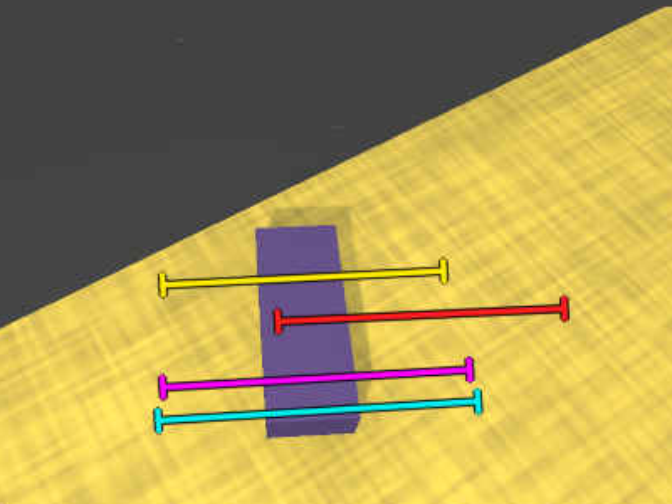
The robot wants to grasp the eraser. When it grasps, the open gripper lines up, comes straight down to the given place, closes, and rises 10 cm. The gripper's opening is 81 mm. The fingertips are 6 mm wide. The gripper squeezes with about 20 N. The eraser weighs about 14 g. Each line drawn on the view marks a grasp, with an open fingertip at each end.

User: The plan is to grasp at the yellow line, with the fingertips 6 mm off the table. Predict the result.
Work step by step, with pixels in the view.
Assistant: Open fingertips: (162, 284) and (443, 271)
Way in: clear.
The fingers overlap it by 6 mm from their tips.
Width at the pads: 22 mm
Once gripped, the pads press on it head-on.
Weight: about 14 g
Center of mass: (302, 326), 15 mm horizontally from the middle of where it's gripped
The pads can hold that.
Answer: It's held firmly, and lifts cleanly.
